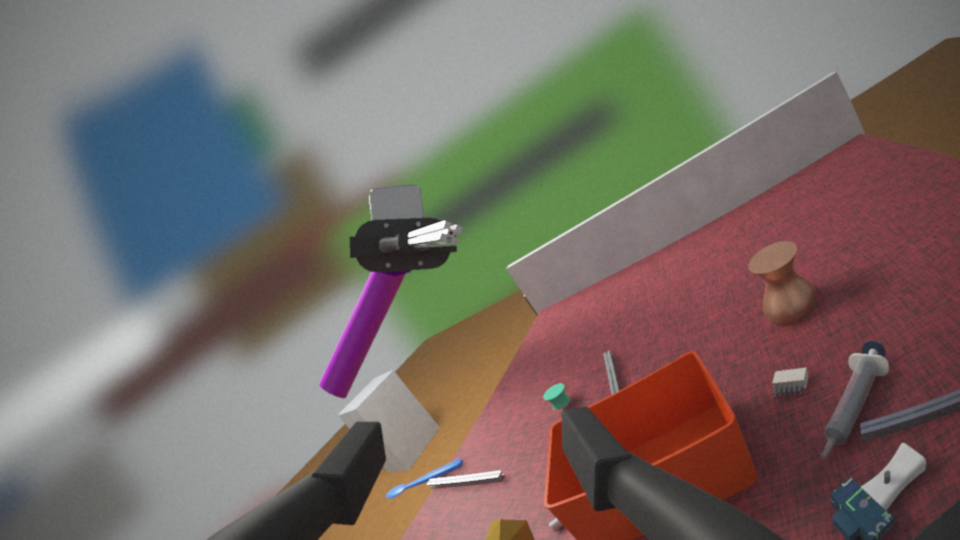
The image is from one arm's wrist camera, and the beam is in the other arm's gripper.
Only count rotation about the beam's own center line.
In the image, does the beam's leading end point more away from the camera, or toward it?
toward
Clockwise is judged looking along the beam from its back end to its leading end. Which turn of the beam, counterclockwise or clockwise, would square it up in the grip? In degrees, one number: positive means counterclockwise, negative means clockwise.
-22
